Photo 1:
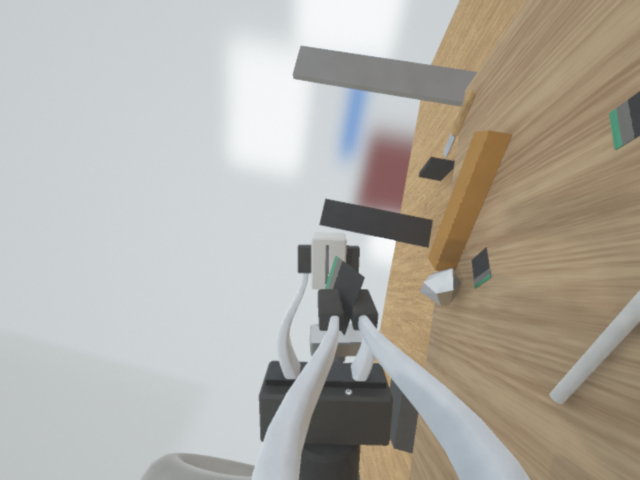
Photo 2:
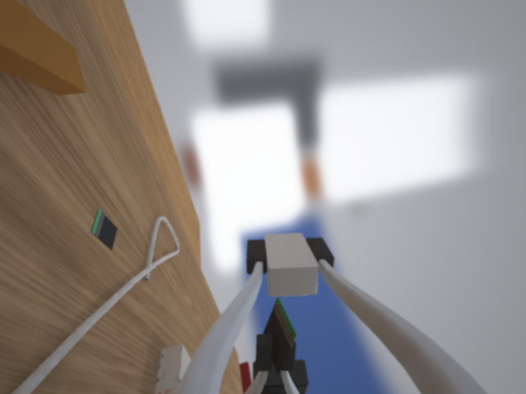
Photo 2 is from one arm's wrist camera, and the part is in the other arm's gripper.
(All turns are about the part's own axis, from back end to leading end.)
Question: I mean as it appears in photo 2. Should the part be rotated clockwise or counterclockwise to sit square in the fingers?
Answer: clockwise

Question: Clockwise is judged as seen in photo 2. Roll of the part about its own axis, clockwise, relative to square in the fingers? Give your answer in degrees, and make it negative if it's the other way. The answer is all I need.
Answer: -18

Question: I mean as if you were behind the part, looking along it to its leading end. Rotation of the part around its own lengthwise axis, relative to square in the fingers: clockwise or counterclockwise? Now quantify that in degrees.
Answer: clockwise, 18°
